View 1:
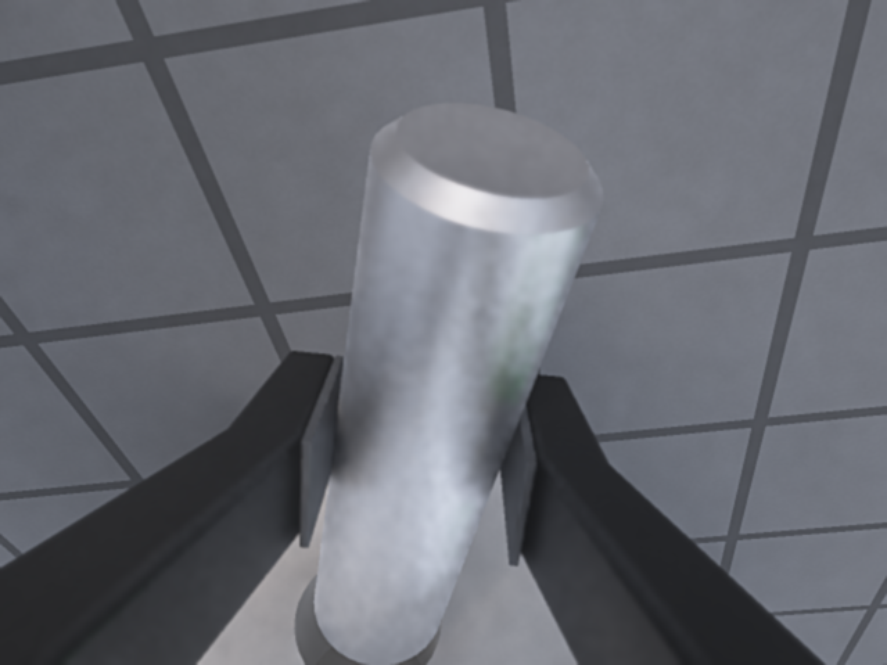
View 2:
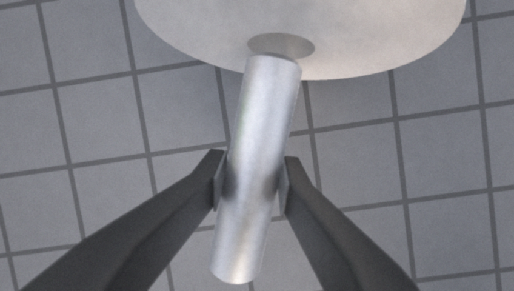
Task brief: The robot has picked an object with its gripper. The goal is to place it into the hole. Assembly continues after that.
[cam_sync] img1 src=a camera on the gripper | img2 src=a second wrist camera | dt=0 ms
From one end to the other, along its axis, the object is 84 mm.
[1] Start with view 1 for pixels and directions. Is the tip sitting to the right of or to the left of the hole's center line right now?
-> Right
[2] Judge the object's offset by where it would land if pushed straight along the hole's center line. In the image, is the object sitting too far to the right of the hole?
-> Yes
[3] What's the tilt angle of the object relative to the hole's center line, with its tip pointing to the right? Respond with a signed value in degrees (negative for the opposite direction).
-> -6
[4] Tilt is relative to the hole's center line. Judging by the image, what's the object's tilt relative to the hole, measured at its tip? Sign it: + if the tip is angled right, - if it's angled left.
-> -6°
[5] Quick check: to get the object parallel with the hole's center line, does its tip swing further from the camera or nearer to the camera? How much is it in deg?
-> 1° further
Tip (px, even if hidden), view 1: (378,605)
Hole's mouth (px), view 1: (369,618)
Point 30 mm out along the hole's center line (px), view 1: (371,522)
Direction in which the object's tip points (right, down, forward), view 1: [-0.19, 0.74, 0.65]
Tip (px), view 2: (275,60)
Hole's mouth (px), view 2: (280,48)
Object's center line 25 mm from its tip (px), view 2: (262,126)
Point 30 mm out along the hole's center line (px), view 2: (272,128)
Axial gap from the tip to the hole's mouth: 4.8 mm
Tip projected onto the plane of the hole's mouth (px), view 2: (276,47)
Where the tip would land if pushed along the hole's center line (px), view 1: (377,618)
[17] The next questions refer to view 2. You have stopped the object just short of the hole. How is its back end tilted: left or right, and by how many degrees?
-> Left, 6°
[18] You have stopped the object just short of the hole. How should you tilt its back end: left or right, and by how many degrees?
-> Right, 6°
